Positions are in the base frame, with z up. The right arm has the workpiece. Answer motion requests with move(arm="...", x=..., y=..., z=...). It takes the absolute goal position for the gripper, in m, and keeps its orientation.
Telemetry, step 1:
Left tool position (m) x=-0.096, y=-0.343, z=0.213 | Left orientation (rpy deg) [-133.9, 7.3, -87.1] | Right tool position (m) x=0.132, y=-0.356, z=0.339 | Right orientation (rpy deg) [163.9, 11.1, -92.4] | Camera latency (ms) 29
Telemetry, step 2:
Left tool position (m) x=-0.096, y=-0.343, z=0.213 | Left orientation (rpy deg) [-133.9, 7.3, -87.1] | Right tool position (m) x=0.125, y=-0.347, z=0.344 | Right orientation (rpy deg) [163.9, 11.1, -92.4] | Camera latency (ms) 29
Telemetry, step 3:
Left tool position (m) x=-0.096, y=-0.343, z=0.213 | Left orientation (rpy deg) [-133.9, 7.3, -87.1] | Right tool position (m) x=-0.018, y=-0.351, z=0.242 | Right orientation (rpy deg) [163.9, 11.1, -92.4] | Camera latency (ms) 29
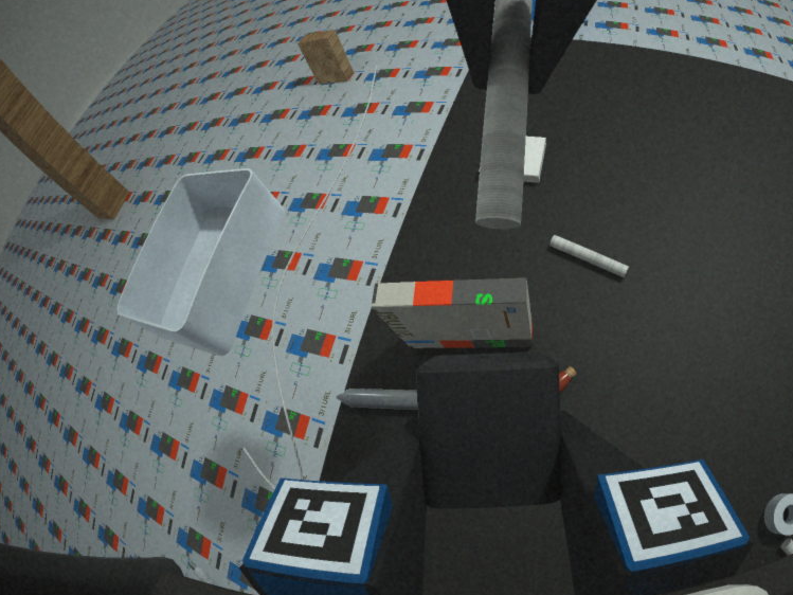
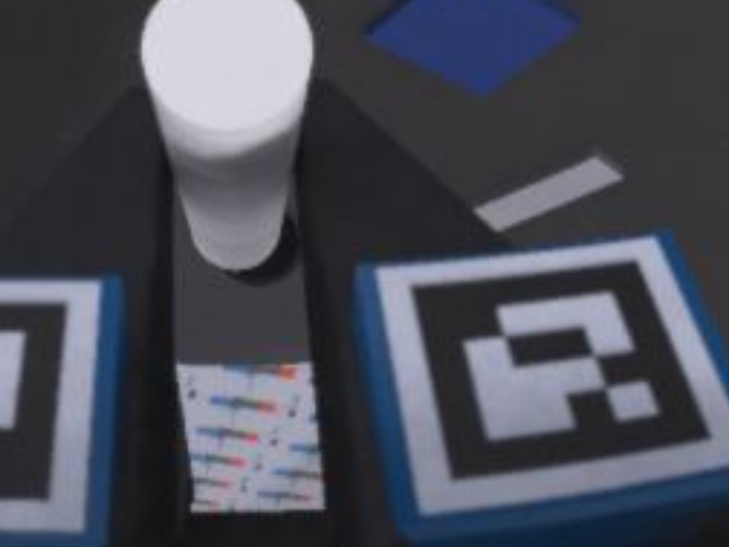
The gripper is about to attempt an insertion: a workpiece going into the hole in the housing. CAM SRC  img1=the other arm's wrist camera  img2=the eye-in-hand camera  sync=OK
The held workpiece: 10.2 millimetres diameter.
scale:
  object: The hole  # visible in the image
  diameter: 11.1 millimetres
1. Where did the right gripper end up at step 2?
x=0.125, y=-0.347, z=0.344

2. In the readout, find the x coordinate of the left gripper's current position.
-0.096 m

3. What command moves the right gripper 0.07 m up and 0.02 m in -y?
move(arm="right", x=-0.018, y=-0.371, z=0.312)
